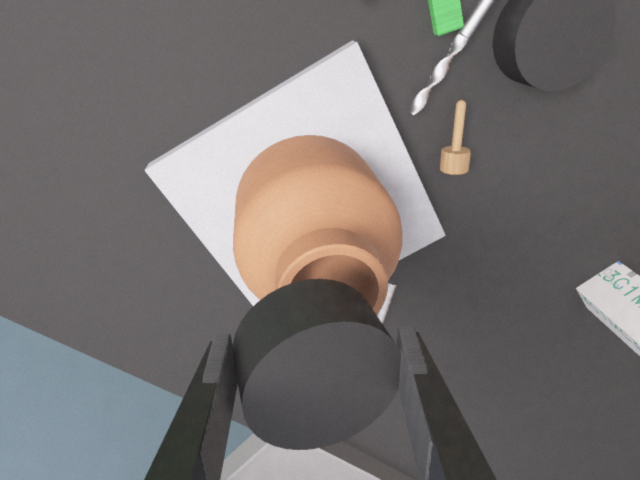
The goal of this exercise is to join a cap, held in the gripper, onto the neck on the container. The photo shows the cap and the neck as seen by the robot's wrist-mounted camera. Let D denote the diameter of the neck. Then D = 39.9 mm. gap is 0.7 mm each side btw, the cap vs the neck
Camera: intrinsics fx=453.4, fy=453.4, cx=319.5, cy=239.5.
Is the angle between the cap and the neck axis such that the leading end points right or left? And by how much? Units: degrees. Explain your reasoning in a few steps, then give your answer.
Leading end at (306, 340)
20 mm back along its center line: (324, 387)
If it were straight, that would be at (314, 389)
The difference has a component of 10.9 px right
At about 3.68 px/mm, that's 10.9 / 3.68 = 3.0 mm
Its back end leans asin(3.0 / 20) = 9° that way, so its leading end points left
=> left, 9 deg
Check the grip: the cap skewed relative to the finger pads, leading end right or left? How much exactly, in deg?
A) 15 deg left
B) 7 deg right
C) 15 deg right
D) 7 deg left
A
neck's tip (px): (333, 295)
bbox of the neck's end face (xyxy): [279, 247, 386, 337]
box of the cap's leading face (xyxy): [232, 278, 373, 395]
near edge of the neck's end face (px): (324, 249)
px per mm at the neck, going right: 2.8
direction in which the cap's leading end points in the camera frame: [-0.28, -0.45, 0.85]
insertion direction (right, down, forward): [-0.14, -0.46, 0.87]
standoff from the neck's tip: 21.1 mm
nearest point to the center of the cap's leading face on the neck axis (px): (344, 333)
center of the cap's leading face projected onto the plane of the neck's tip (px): (299, 301)
